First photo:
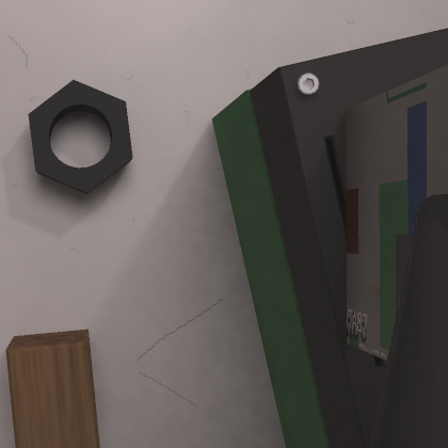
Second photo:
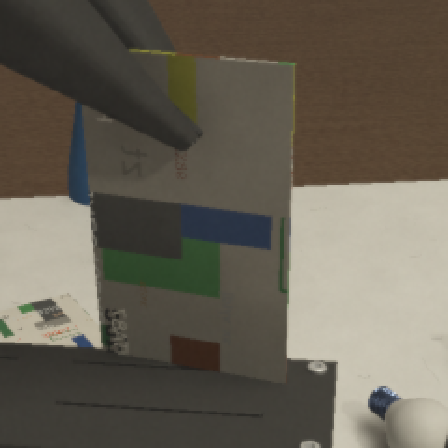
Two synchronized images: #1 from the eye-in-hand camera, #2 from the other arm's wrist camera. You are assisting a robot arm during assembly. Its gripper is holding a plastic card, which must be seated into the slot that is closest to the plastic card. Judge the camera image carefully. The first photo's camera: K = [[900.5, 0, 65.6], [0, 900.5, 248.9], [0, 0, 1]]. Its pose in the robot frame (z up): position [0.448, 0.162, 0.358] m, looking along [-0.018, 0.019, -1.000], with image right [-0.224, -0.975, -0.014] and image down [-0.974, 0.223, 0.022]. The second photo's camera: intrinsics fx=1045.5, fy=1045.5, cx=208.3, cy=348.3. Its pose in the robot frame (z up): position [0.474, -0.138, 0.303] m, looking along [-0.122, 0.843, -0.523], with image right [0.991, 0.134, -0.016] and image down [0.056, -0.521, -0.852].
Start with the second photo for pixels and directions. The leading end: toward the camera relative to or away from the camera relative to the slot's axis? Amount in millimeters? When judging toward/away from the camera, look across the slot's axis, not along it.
1 mm toward
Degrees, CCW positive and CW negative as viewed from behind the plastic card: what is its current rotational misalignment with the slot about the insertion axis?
-12°
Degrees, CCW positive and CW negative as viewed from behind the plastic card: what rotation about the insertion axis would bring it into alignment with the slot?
12°
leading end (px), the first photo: (348, 227)
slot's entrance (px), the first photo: (354, 252)
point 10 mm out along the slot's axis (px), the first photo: (368, 253)
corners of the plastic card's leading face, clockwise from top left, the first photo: (345, 116), (349, 116), (350, 337), (346, 337)
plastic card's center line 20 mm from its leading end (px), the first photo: (376, 226)
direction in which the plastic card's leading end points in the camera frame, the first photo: [0.01, -0.02, 1.00]
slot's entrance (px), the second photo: (169, 366)
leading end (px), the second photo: (191, 366)
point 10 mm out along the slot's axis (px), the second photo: (168, 334)
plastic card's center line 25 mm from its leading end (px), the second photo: (189, 286)
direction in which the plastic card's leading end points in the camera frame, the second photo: [0.02, 0.85, 0.52]
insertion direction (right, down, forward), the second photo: [0.02, 0.85, 0.52]
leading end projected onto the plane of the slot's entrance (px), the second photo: (191, 367)
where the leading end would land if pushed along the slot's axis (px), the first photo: (347, 227)
